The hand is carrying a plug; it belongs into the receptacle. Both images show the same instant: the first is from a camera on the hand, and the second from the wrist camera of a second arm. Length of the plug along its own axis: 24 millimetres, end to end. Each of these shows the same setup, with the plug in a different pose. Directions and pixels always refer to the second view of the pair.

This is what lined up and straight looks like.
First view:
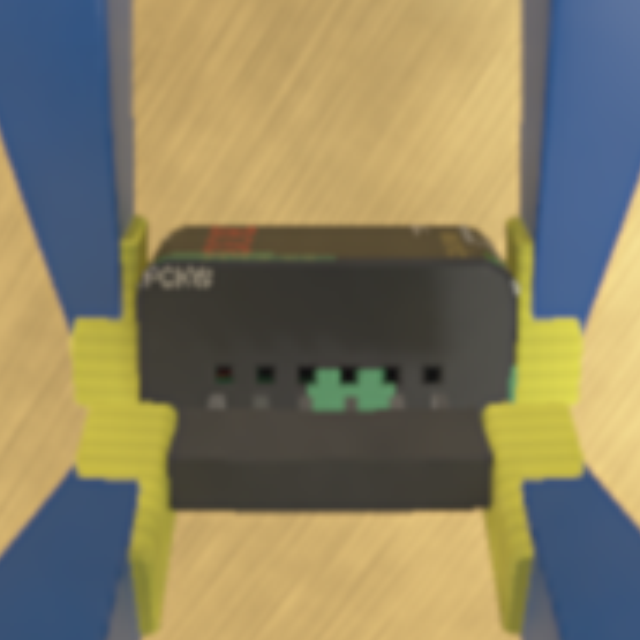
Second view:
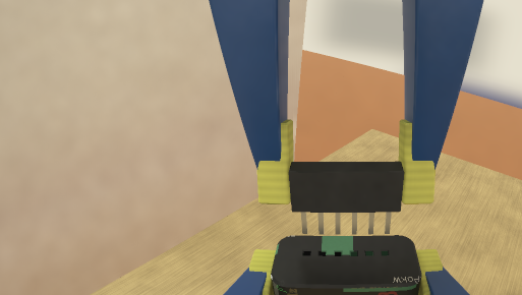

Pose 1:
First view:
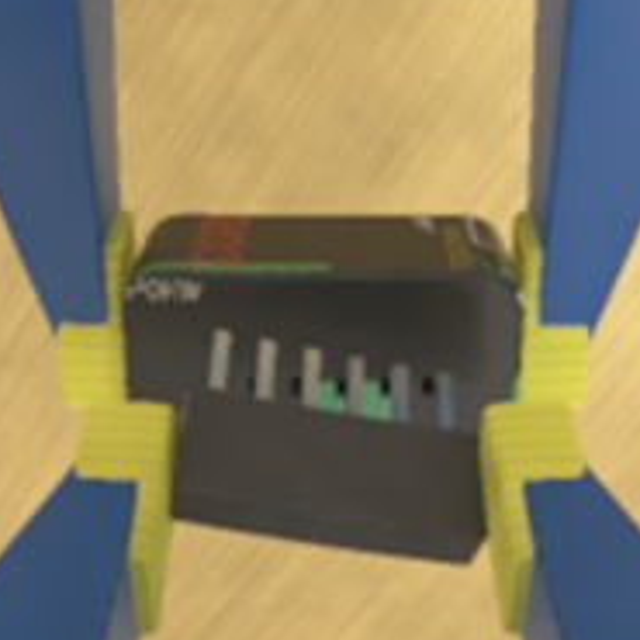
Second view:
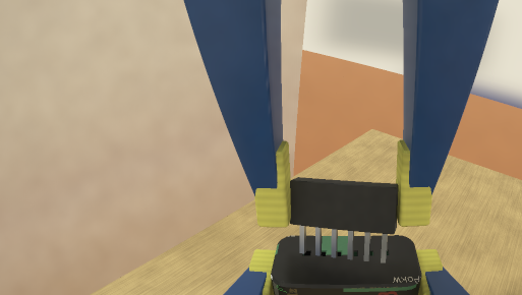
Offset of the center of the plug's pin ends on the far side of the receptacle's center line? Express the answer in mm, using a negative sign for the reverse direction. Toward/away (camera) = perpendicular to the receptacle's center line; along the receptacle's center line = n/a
-5.9

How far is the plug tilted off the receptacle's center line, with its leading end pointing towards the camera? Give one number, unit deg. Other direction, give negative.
21

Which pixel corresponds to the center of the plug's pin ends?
[342, 257]

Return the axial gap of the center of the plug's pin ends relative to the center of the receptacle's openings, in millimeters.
3.5

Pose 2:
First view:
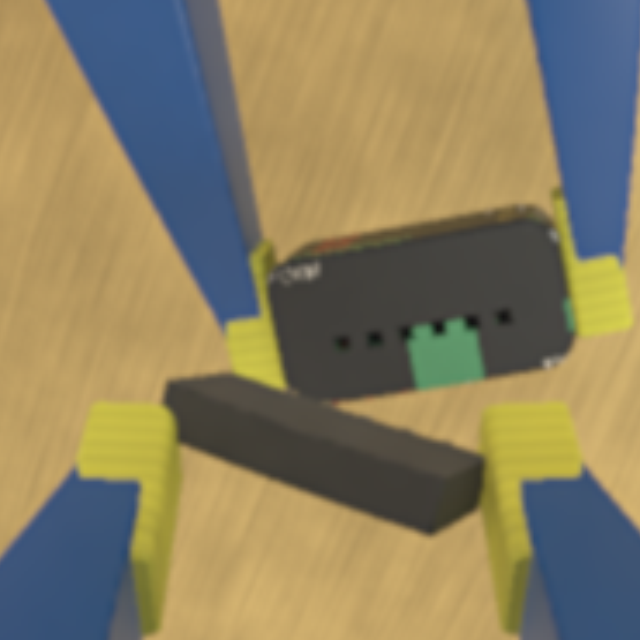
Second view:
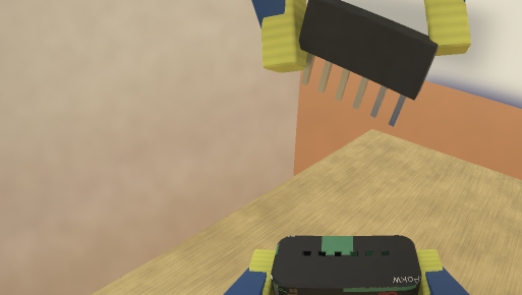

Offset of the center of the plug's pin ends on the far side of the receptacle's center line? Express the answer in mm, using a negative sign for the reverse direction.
0.0

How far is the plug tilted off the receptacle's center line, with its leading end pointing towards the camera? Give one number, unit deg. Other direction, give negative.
-12

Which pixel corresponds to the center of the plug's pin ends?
[347, 103]

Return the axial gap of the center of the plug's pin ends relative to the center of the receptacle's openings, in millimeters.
51.1

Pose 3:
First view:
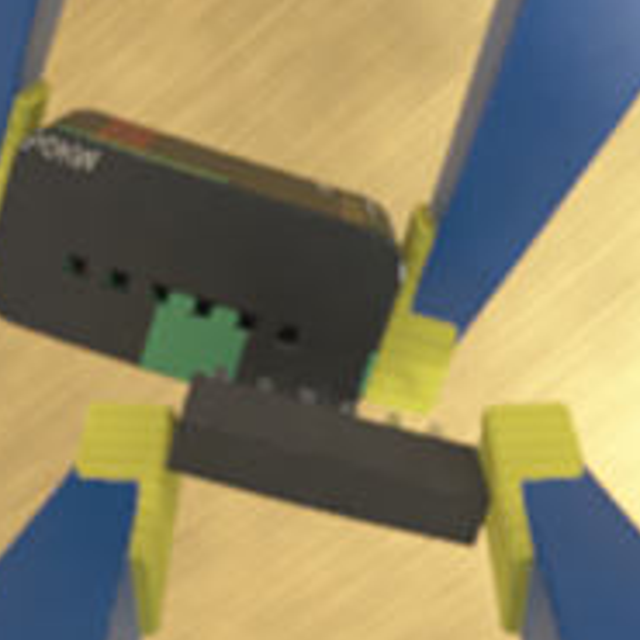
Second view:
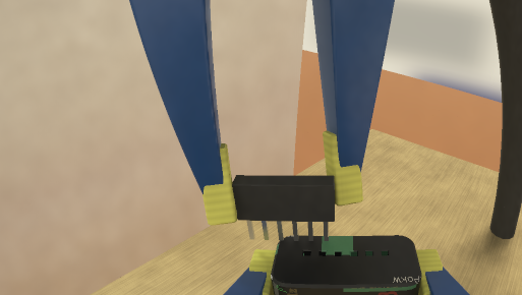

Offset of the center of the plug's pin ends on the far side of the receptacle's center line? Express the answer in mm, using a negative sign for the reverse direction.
8.0

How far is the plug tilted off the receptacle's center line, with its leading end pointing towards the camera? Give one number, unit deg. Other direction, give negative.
0

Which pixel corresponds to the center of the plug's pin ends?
[288, 239]

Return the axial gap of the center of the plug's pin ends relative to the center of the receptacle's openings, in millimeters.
0.3
